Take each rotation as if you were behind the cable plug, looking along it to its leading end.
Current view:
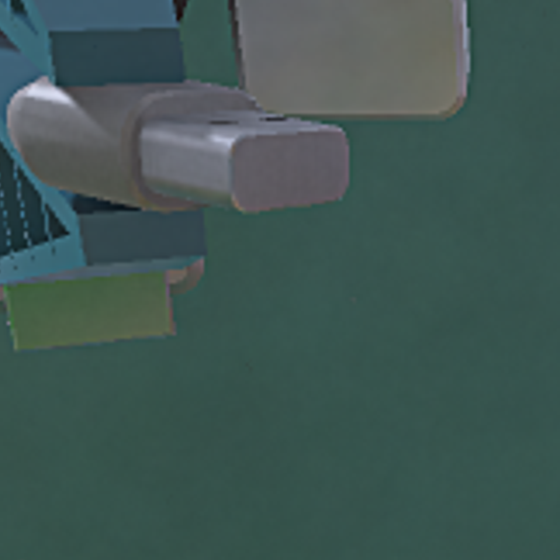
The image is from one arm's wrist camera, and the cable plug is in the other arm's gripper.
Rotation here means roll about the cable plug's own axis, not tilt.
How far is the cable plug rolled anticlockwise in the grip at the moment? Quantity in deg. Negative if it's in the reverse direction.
+6
